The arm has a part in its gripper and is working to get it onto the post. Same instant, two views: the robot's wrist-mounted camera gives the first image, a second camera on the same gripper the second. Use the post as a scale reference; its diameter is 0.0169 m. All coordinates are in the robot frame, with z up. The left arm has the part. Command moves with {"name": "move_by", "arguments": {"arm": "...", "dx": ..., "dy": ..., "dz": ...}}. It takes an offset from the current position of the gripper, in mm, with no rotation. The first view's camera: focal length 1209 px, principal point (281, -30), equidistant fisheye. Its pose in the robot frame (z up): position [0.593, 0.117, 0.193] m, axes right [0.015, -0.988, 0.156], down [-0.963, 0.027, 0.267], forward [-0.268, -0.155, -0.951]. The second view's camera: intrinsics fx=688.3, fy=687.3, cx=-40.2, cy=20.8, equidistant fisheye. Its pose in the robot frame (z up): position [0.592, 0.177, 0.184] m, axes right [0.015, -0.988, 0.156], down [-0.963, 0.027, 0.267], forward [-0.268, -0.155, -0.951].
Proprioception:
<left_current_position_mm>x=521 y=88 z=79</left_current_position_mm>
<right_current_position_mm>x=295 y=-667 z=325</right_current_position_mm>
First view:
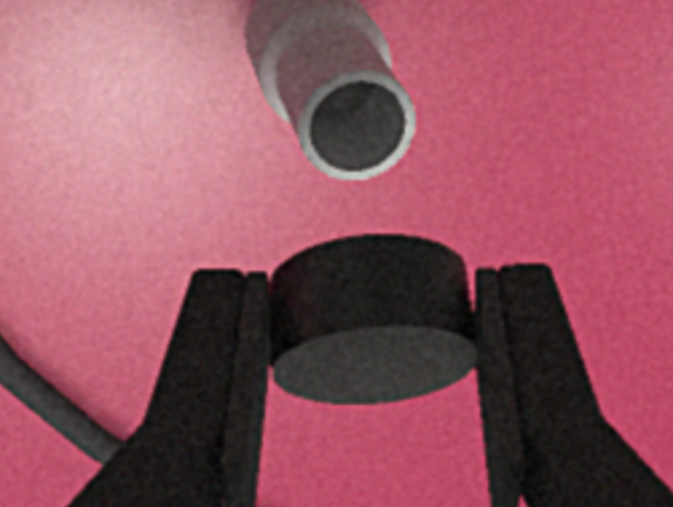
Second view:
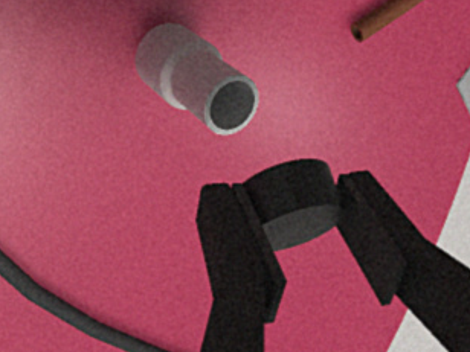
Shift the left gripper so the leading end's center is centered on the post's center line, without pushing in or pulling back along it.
{"name": "move_by", "arguments": {"arm": "left", "dx": 5, "dy": -6, "dz": 0}}
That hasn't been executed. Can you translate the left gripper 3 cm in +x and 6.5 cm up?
{"name": "move_by", "arguments": {"arm": "left", "dx": 30, "dy": 0, "dz": 65}}
